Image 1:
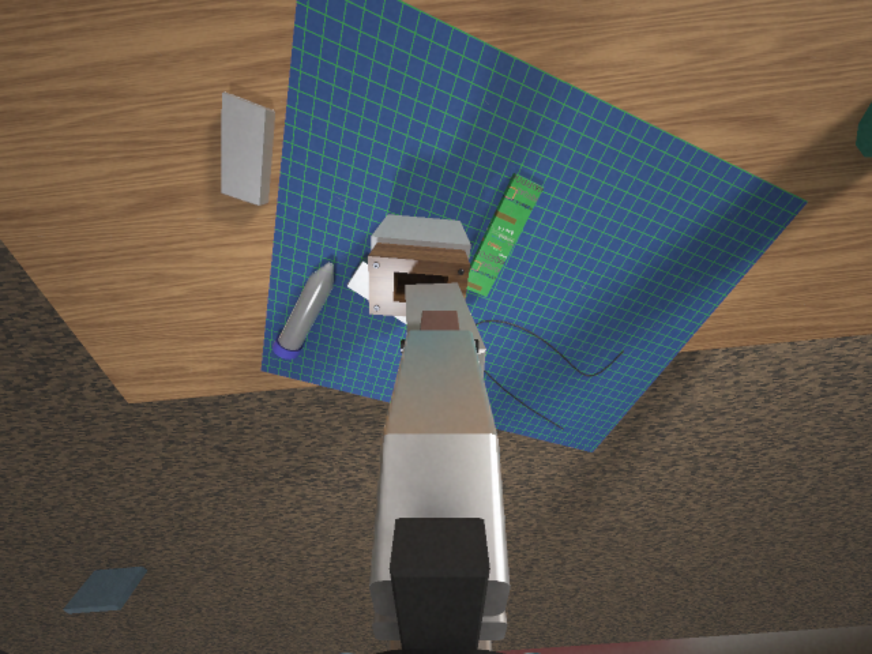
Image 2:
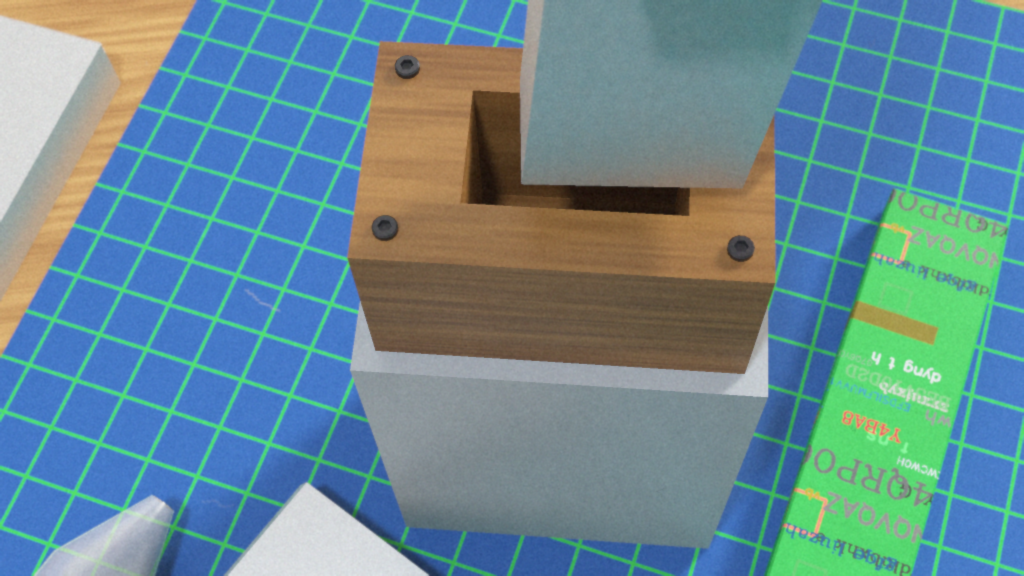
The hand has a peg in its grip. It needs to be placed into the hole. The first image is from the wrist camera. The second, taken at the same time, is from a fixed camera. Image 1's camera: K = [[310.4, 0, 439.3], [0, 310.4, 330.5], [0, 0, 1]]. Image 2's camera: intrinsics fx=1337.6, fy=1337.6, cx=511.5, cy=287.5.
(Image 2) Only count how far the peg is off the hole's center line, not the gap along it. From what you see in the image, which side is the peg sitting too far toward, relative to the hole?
The right

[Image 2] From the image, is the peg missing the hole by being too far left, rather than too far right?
No

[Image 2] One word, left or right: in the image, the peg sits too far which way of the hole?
right

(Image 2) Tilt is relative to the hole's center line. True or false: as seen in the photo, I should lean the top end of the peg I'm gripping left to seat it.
True

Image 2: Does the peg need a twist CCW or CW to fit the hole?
It needs a 5° twist CW.

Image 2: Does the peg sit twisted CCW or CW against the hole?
It sits twisted 5° CCW.

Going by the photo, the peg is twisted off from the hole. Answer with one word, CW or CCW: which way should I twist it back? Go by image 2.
CW

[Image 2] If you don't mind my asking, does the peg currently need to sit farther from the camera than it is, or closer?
farther
